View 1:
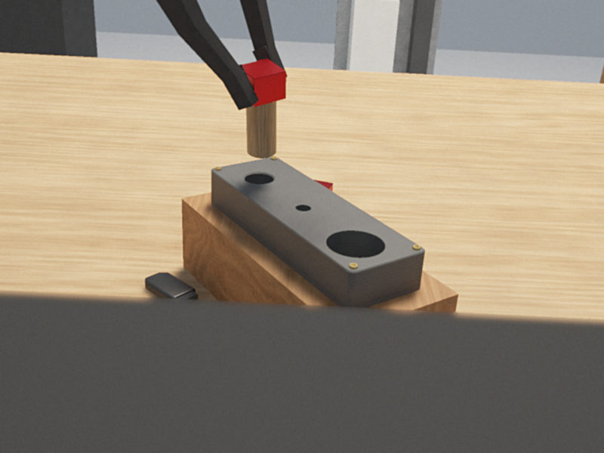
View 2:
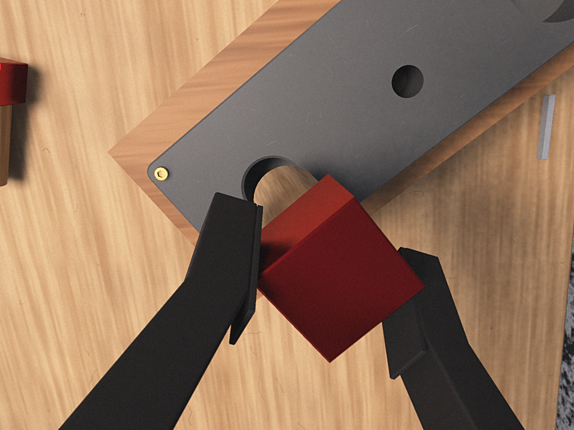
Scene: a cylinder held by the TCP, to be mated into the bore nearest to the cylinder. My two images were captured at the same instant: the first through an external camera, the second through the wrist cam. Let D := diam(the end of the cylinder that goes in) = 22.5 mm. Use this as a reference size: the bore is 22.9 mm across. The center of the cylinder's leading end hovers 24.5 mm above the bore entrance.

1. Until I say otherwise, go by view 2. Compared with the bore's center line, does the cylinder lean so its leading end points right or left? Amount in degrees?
10° left
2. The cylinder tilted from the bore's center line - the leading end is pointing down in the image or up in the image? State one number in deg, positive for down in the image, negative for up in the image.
0
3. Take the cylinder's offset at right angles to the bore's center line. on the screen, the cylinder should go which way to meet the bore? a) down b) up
a
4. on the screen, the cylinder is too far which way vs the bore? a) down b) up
b
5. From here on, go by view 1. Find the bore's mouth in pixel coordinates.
(259, 177)
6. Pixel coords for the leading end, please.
(261, 150)
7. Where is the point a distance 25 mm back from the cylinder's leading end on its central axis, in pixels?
(261, 121)
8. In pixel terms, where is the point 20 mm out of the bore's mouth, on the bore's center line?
(259, 153)
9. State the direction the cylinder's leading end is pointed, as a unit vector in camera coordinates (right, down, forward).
[-0.02, 0.81, 0.58]
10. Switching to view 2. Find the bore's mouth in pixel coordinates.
(273, 187)
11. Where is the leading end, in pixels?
(287, 198)
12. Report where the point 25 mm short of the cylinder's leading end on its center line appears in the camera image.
(302, 221)
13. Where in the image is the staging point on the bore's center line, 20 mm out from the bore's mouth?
(271, 201)
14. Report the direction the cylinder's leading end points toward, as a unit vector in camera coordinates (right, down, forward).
[-0.16, -0.29, 0.94]
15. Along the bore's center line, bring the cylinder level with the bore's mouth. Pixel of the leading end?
(287, 182)
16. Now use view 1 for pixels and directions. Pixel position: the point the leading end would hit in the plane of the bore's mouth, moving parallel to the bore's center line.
(260, 180)
